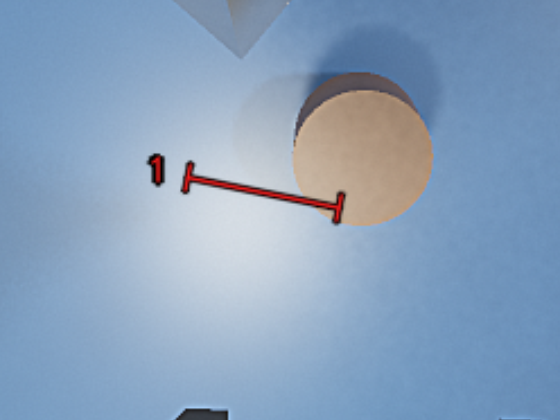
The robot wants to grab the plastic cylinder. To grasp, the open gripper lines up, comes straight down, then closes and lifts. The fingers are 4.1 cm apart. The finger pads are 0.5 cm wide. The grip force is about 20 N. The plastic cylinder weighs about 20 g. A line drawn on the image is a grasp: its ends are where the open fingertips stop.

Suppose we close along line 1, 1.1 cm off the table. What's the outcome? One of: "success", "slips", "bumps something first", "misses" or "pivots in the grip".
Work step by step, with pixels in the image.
Open fingertips: (187, 177) and (338, 207)
Way in: a finger hits the plastic cylinder at (342, 216).
Answer: bumps something first
